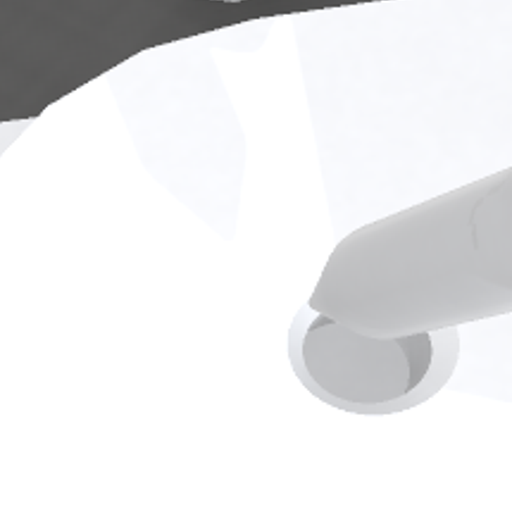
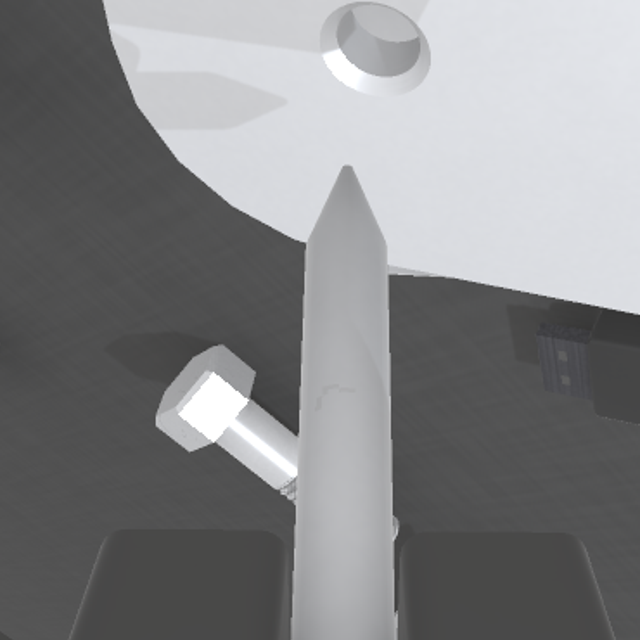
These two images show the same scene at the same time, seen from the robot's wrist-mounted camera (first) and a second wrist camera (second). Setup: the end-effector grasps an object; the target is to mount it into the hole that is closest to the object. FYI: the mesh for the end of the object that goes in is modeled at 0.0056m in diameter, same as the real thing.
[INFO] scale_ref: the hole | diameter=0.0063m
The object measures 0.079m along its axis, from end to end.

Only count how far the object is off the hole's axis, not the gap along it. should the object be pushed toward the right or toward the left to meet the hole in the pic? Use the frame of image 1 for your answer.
toward the right
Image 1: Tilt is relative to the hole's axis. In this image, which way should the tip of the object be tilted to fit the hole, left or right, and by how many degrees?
Right, 5 degrees
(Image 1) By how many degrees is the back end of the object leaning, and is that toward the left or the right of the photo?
5°, toward the right.
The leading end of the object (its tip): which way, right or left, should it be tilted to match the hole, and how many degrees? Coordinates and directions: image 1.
Right, 5°
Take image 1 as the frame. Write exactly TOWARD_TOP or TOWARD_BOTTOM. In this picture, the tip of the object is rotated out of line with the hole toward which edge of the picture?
TOWARD_TOP
